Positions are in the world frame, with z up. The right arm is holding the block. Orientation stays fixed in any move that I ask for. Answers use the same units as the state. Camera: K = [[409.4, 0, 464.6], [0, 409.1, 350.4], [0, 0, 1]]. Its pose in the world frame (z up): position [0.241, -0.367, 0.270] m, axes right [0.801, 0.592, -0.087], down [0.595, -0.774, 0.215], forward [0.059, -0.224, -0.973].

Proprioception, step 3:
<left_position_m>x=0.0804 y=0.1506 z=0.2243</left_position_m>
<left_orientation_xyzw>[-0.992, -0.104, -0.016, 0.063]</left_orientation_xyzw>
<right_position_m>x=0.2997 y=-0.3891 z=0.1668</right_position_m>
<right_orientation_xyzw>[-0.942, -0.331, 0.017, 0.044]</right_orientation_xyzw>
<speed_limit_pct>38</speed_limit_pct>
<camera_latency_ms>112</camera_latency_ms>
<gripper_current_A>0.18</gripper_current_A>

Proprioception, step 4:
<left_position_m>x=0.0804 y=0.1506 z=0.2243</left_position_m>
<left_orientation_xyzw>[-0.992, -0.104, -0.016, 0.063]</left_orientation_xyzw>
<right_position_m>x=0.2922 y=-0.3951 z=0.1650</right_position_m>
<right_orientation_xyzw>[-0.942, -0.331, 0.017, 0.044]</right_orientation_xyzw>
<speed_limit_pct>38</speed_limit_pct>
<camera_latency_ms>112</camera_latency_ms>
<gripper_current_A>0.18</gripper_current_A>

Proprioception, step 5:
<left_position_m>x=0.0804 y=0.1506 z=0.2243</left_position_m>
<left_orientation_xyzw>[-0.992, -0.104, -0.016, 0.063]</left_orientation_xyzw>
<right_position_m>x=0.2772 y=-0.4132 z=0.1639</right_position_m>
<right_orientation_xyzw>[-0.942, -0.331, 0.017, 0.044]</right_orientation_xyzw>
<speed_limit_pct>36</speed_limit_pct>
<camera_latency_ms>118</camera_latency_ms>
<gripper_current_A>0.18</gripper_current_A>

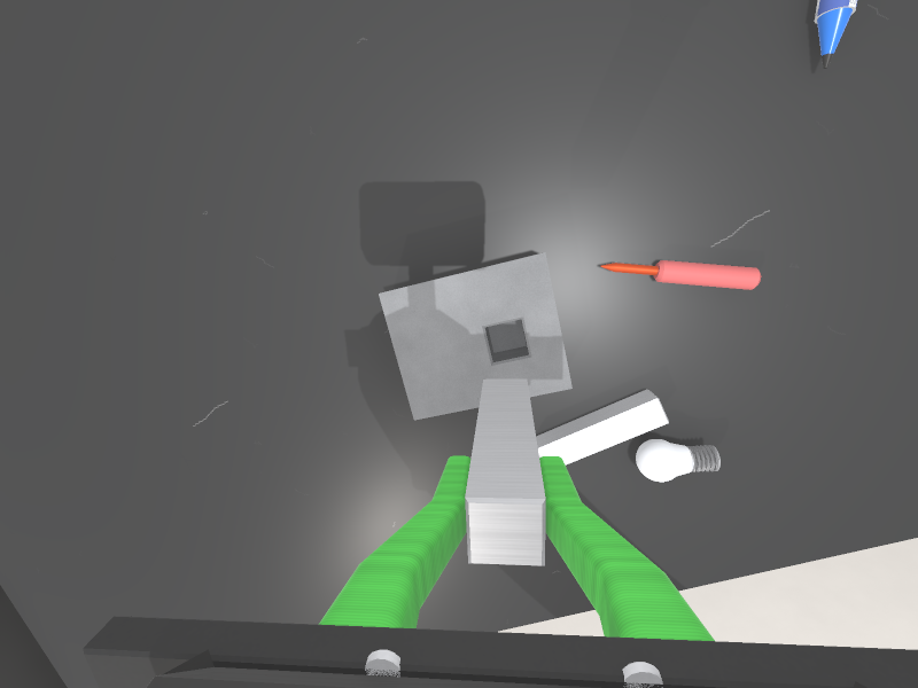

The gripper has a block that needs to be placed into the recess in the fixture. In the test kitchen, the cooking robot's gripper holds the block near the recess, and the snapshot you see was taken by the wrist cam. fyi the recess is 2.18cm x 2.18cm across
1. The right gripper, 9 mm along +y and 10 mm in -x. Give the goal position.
x=0.2672 y=-0.4042 z=0.1639

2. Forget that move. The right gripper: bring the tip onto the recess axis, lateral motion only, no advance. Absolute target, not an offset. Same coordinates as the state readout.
x=0.2712 y=-0.4030 z=0.1639
